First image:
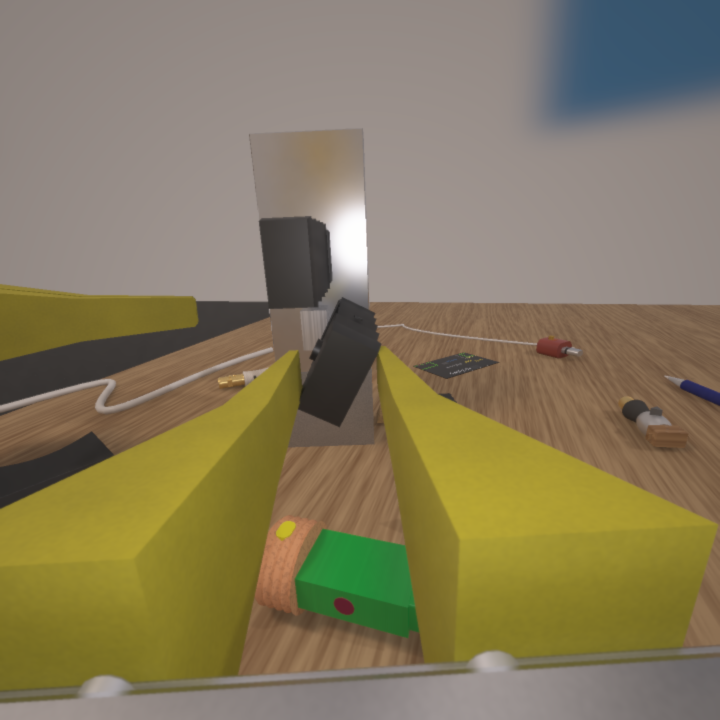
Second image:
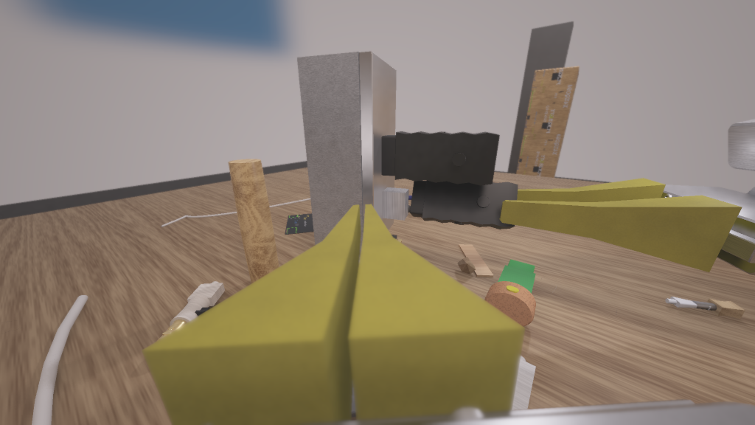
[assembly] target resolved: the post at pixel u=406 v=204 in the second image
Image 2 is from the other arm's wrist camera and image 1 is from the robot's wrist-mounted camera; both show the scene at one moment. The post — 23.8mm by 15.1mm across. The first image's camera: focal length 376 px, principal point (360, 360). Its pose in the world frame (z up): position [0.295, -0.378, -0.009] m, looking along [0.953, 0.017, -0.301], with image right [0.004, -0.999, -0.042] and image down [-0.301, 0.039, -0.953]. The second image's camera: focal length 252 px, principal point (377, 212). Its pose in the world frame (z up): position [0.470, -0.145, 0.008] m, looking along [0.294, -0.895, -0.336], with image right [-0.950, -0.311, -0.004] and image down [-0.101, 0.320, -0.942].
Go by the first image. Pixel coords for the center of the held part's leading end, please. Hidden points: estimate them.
(345, 330)
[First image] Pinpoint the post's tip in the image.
(314, 330)
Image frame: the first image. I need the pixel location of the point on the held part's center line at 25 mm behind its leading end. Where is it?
(343, 341)
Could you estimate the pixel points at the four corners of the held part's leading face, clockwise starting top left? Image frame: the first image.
(339, 298), (374, 314), (351, 360), (317, 345)
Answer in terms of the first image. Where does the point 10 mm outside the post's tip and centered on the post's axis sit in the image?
(312, 334)
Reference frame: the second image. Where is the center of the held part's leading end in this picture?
(413, 198)
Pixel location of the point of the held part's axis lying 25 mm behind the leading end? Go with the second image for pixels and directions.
(441, 201)
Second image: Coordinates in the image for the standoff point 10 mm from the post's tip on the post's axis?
(418, 205)
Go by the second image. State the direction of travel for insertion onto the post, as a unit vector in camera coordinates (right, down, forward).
[-0.95, -0.10, 0.29]
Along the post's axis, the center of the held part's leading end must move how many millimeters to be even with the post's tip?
2.6 mm
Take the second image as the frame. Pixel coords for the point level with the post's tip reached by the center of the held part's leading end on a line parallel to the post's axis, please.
(410, 198)
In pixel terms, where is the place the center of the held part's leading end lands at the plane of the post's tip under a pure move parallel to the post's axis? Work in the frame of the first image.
(345, 329)
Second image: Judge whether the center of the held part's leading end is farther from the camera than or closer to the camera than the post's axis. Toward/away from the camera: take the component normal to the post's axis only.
farther
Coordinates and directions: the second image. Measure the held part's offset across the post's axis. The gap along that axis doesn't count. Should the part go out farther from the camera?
No
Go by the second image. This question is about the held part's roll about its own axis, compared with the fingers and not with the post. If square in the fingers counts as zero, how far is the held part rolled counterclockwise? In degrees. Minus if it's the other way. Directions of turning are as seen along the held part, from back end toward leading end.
-28
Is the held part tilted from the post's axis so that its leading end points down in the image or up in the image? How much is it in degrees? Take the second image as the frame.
0 degrees
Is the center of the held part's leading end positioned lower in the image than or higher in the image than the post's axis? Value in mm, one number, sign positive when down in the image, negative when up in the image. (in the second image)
-5.6
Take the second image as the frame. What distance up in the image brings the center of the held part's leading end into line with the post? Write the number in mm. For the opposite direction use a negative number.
-5.6
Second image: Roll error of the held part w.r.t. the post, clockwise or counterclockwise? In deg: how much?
28 degrees clockwise
